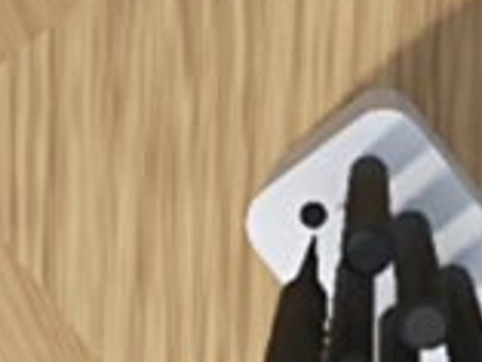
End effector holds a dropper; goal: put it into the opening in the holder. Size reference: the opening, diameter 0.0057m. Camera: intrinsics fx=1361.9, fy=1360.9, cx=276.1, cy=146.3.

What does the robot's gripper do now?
Move the dropper 0.6 mm left and 2.5 mm toward the top of the picture. Then guide it straight in.
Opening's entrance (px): (313, 215)
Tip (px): (314, 236)
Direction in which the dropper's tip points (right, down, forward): [0.06, -0.14, 0.99]
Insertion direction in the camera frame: [0.07, -0.13, 0.99]
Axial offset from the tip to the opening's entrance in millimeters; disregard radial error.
Hard to tell from nearly end-on: about 0 to 19 mm. A side view would help.
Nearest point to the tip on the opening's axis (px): (311, 223)
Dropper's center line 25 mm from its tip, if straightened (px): (308, 265)
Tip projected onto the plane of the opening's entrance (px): (316, 228)
